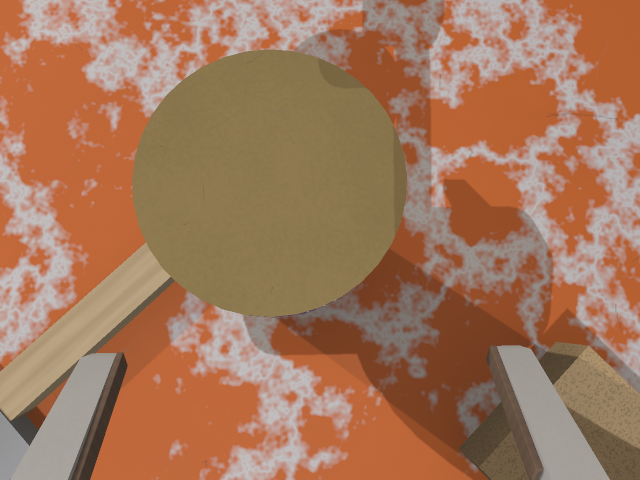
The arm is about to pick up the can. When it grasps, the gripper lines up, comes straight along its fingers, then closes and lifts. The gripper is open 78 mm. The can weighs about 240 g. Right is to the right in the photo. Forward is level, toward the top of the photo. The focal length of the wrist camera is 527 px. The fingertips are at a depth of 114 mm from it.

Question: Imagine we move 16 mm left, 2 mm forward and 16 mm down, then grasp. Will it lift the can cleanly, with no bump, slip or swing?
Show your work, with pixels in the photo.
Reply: Open fingertips: (82, 343) and (399, 337)
Their height above the table: 101 mm
Way in: clear.
Between the pads: nothing. They close 6 mm short of it.
Answer: No.

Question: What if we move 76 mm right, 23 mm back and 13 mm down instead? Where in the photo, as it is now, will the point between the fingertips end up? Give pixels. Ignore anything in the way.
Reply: (629, 449)

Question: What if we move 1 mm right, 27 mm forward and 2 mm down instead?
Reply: (313, 230)

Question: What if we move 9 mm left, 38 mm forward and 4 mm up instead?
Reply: (266, 177)

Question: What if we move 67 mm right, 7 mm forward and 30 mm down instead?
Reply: (548, 319)

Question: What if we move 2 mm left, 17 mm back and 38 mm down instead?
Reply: (299, 406)

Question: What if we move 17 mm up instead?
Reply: (308, 362)

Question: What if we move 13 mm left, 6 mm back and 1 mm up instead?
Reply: (249, 382)

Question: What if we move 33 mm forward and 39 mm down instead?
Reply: (308, 230)
